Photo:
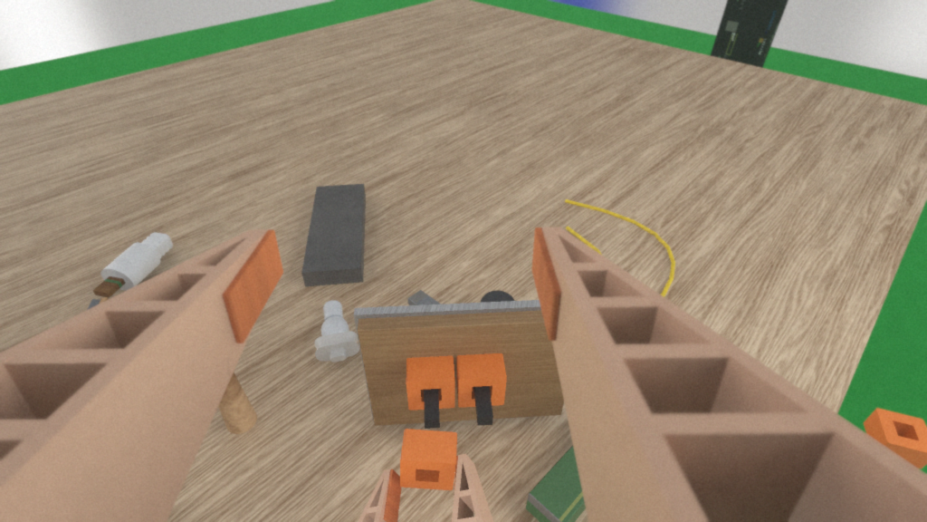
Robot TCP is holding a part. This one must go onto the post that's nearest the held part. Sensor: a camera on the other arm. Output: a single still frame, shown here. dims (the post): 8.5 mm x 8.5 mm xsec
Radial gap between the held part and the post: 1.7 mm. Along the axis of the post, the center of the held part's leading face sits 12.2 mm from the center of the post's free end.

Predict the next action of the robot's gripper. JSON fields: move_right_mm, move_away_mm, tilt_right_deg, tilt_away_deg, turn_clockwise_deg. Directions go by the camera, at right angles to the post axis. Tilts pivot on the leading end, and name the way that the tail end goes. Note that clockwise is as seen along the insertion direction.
{"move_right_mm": 1.4, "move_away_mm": -0.3, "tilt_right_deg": 6, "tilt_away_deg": 0, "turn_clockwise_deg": -4}

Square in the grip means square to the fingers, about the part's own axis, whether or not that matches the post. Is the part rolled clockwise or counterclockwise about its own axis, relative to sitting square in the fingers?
clockwise
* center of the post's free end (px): (432, 424)
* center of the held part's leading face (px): (430, 444)
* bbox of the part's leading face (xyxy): [404, 428, 457, 459]
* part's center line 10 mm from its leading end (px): (428, 462)
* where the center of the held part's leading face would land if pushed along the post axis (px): (429, 424)
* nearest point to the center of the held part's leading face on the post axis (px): (432, 444)
